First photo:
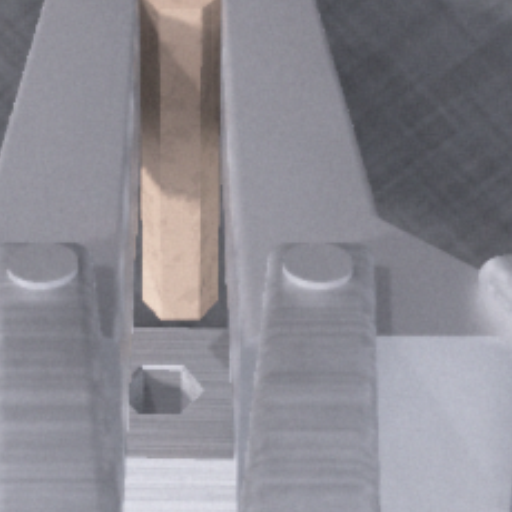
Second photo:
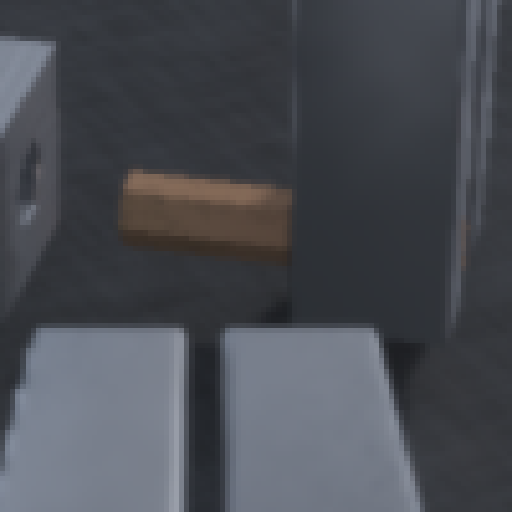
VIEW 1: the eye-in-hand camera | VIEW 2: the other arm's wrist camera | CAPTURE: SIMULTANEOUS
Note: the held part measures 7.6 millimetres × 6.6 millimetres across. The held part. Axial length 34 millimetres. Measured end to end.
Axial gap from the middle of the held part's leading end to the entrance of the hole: 10.8 mm
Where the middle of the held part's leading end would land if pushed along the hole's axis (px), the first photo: (180, 386)
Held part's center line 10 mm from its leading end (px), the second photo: (223, 220)
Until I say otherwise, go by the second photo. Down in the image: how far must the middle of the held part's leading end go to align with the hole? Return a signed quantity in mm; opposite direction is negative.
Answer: -1.5
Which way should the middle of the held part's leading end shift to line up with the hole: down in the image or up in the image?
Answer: Up
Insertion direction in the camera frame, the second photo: [-0.98, -0.12, 0.18]
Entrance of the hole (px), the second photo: (29, 182)
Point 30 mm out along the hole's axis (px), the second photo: (316, 216)
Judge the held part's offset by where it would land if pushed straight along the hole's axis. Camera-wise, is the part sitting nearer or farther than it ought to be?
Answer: nearer
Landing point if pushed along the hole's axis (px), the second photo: (24, 196)
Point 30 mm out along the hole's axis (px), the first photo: (159, 137)
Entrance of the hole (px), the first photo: (160, 389)
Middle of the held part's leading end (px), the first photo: (180, 299)
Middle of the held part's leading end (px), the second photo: (127, 208)
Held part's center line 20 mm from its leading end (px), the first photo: (180, 127)
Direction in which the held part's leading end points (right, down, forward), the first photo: [0.00, 0.91, 0.41]
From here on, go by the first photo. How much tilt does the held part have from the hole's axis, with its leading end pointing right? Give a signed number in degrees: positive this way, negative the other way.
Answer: 0
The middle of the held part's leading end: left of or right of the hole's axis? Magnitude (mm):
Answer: 2.0 mm right
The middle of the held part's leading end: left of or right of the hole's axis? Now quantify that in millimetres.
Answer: 2.0 mm right
